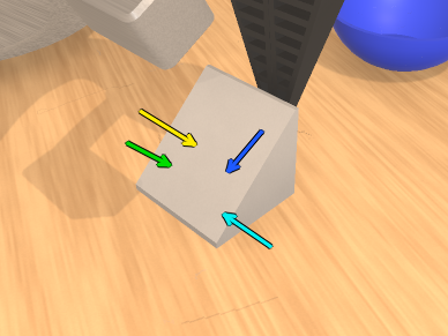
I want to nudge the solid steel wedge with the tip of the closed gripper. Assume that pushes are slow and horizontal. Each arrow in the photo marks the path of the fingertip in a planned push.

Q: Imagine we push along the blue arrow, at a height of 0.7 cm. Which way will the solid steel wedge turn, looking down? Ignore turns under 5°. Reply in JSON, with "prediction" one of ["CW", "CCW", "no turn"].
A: {"prediction": "no turn"}
